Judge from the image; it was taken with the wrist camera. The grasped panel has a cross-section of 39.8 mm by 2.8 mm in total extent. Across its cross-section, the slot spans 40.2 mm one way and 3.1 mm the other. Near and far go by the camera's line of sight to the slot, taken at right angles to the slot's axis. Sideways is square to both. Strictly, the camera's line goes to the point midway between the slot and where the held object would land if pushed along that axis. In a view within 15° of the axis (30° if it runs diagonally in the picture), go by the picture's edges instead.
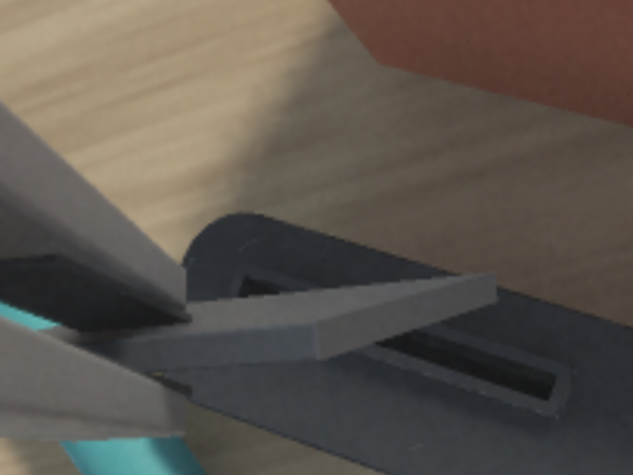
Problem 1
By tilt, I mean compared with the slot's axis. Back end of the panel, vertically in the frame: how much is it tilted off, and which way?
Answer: 17.3°, down
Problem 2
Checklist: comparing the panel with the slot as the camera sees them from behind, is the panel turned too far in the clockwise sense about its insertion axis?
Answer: No
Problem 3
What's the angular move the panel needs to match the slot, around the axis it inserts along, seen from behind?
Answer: 21.3 degrees clockwise
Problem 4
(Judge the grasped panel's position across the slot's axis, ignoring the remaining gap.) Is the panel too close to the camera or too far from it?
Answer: Too far
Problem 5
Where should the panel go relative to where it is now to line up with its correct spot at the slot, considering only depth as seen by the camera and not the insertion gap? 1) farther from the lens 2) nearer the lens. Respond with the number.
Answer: 2
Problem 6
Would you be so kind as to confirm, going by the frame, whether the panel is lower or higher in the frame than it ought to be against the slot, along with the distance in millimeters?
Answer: Lower, 2 mm
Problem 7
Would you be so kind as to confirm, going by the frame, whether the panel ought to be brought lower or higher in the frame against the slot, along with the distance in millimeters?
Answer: Higher, 2 mm
